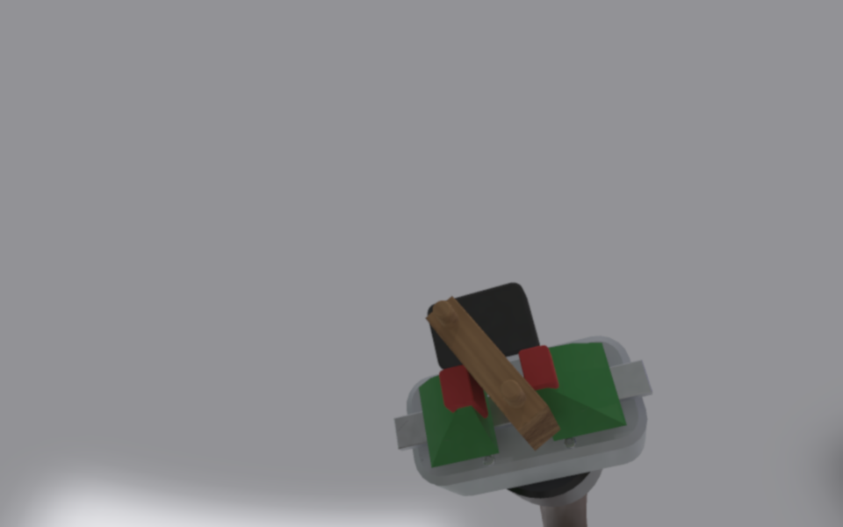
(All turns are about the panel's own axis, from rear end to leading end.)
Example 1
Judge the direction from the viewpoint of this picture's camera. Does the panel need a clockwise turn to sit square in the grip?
yes
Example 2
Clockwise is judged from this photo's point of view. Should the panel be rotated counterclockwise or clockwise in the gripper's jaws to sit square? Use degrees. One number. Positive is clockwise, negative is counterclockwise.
27.2
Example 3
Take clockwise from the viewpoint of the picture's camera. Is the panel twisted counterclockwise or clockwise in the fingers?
counterclockwise
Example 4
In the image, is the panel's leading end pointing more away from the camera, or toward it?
toward
